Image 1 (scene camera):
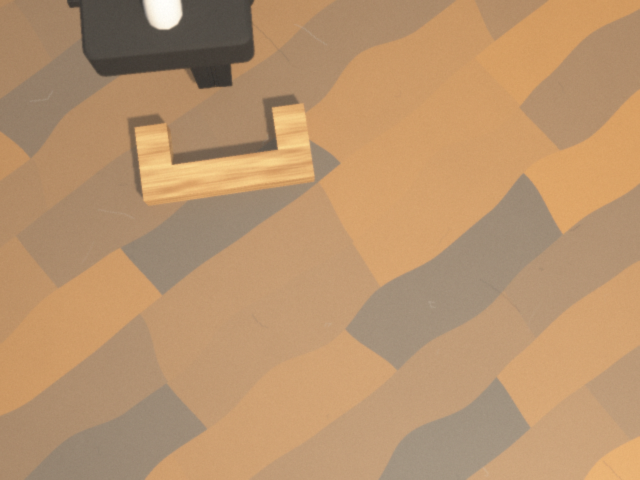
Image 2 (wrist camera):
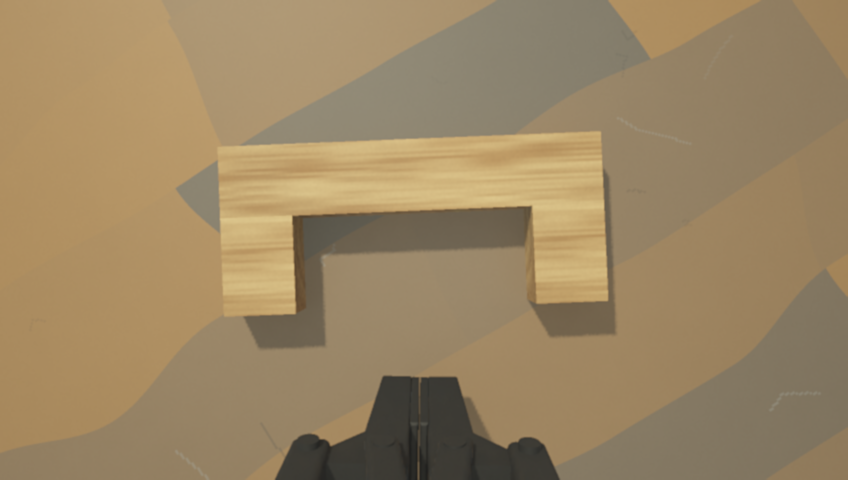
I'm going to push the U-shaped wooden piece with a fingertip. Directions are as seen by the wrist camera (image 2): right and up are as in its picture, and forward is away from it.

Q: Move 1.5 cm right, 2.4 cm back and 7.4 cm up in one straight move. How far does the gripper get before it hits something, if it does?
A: All the way
